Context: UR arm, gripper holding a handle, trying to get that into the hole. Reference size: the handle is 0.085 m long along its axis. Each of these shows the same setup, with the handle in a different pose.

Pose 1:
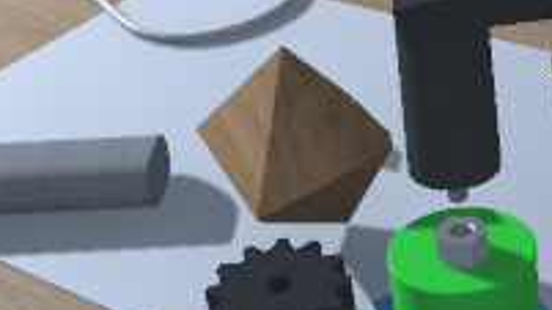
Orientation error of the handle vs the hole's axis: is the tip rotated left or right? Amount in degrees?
0 deg
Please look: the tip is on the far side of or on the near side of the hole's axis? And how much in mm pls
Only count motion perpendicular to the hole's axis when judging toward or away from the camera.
0.0 mm
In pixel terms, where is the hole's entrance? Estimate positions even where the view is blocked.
(460, 229)

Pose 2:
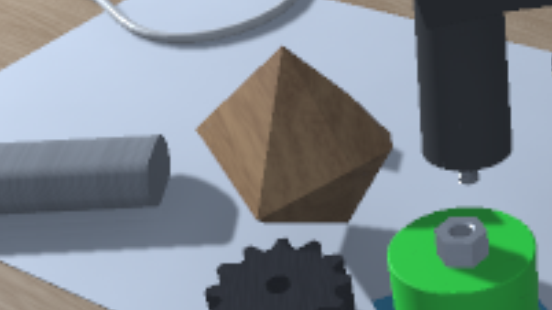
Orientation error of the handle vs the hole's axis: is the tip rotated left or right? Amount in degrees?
left, 1 deg
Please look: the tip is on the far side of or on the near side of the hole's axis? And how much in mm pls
far side, 11.3 mm
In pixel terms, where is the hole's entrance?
(460, 229)

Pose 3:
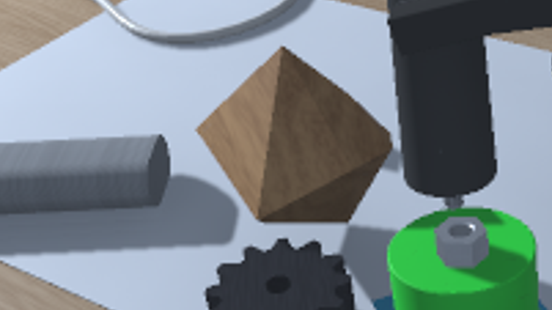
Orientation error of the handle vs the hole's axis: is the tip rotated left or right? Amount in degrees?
0 deg
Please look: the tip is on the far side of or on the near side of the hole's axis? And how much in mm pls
far side, 0.4 mm
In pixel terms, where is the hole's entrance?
(460, 229)

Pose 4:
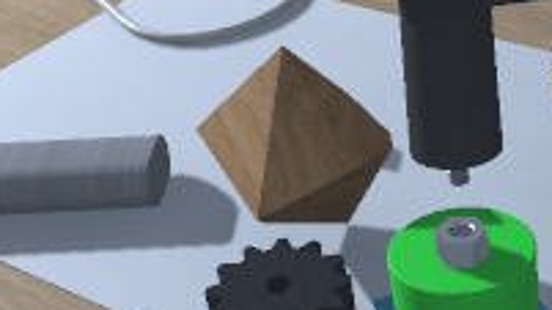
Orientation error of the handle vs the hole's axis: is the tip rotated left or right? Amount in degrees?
0 deg
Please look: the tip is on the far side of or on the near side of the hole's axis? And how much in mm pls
far side, 3.8 mm
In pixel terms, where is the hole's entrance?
(460, 229)

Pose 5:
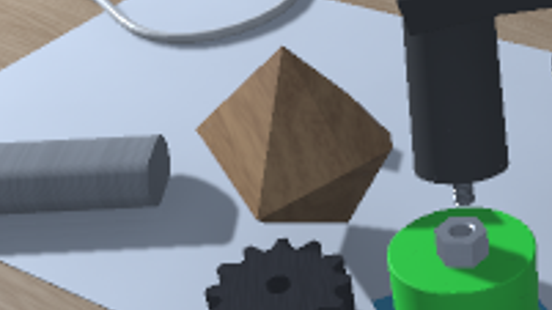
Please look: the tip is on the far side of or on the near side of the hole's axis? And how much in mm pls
near side, 4.3 mm
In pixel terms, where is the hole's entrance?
(460, 229)
